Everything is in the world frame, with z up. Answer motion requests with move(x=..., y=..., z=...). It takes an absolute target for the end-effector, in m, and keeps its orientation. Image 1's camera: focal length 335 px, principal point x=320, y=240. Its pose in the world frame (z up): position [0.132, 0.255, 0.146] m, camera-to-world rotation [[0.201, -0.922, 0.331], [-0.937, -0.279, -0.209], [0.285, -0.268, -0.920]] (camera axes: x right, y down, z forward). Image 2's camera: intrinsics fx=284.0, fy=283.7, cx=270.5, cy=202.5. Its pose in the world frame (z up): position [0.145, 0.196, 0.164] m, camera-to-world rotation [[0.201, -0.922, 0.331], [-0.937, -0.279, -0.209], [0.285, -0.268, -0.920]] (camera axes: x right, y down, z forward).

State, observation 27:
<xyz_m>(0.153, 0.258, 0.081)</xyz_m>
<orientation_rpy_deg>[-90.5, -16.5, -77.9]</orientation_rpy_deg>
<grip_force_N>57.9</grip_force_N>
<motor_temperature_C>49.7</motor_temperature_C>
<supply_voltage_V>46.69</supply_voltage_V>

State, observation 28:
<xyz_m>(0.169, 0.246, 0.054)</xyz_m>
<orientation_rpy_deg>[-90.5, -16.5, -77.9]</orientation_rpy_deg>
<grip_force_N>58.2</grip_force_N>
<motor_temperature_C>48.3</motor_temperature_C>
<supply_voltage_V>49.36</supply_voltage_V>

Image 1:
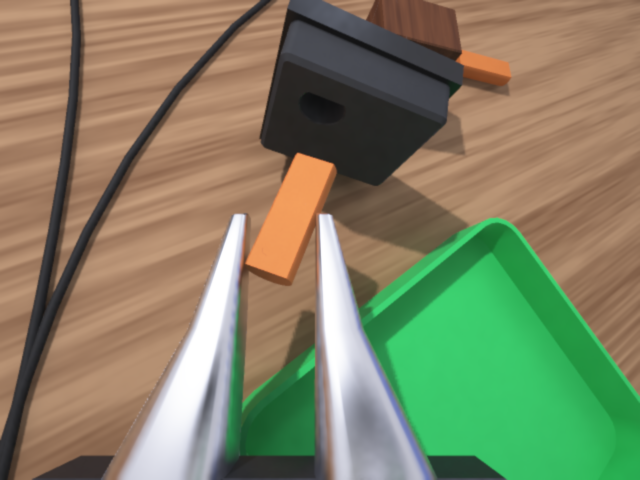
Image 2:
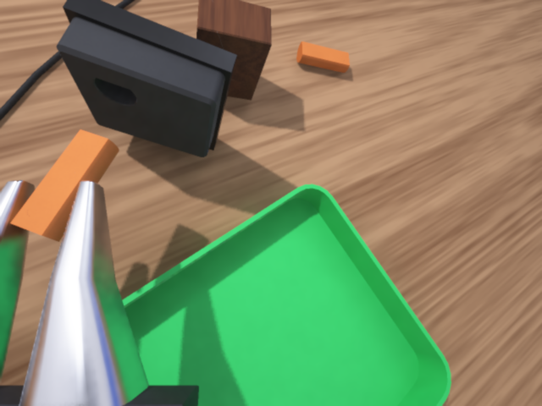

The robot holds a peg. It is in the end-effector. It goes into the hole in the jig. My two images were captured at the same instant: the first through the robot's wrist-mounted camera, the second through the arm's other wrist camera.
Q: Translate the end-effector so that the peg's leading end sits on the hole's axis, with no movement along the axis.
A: move(x=0.169, y=0.248, z=0.054)
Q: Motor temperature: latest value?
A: 48.3 C
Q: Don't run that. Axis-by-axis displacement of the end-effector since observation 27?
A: (0.016, -0.012, -0.027)
